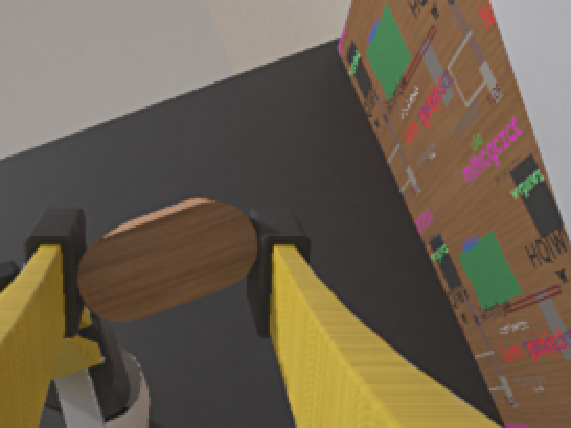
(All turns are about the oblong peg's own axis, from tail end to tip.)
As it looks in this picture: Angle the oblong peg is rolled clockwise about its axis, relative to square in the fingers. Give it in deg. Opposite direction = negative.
-20
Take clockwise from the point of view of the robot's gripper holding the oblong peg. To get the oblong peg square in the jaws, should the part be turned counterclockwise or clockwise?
Clockwise
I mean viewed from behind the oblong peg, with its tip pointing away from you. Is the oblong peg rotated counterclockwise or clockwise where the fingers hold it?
Counterclockwise
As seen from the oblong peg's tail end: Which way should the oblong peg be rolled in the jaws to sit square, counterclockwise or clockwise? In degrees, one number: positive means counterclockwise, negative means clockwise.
-20
